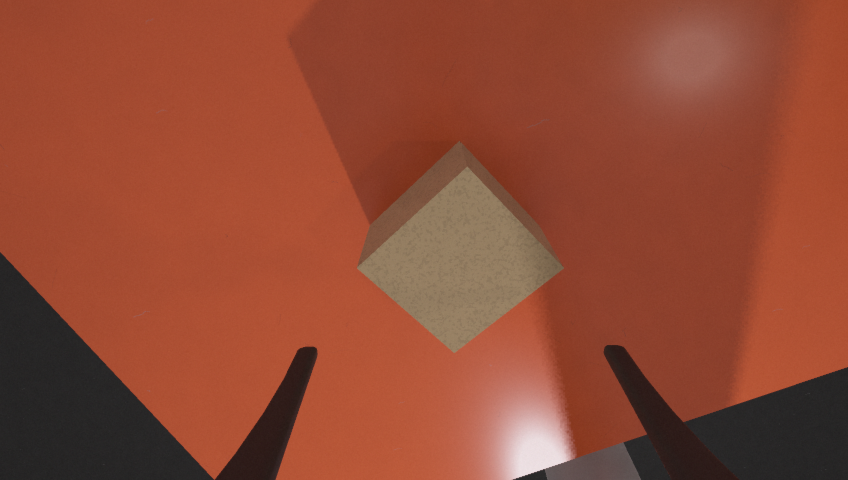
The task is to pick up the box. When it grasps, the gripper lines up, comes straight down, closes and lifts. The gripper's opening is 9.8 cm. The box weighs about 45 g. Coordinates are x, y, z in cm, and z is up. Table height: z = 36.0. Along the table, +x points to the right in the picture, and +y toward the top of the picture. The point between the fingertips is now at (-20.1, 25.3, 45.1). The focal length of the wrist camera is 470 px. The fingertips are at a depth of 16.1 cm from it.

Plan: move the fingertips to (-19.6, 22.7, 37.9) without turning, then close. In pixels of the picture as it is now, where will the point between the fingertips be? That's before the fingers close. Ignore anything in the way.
(460, 305)

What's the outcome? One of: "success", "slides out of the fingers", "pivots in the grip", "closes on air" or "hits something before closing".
slides out of the fingers

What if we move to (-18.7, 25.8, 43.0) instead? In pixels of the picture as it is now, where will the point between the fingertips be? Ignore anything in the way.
(495, 304)

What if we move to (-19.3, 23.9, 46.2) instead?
(487, 404)
